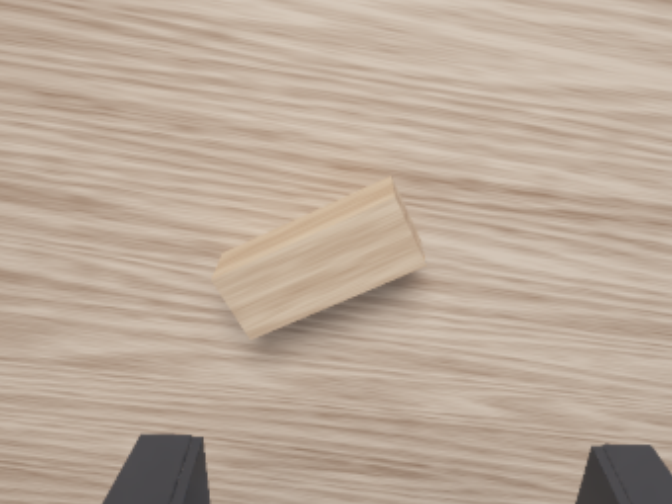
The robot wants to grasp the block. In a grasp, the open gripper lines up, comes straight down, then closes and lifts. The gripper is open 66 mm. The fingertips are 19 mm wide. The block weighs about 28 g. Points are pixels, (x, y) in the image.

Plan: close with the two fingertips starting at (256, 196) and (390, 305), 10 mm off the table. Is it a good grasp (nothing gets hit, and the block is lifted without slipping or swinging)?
Yes
